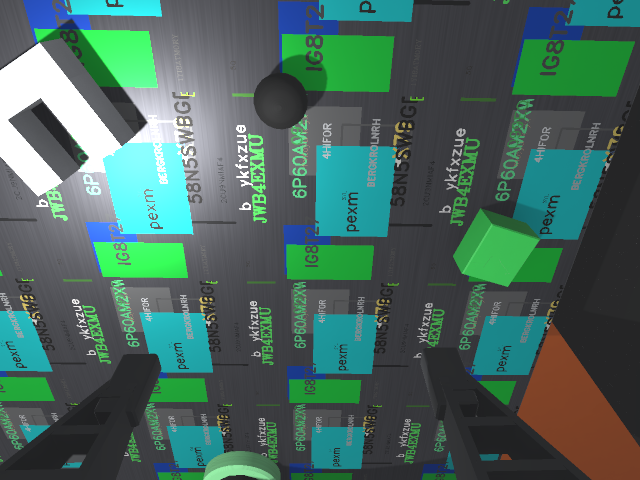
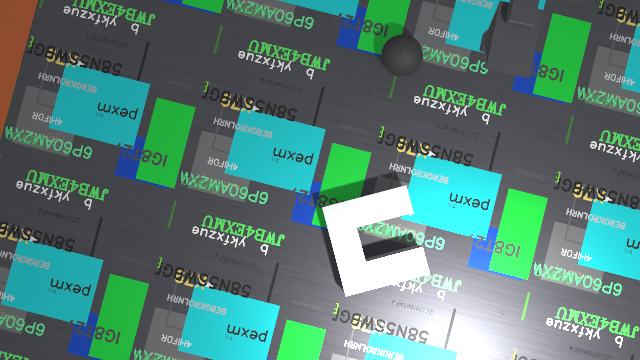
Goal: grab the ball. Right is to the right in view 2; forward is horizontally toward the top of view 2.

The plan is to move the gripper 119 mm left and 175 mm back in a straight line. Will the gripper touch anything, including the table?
No.
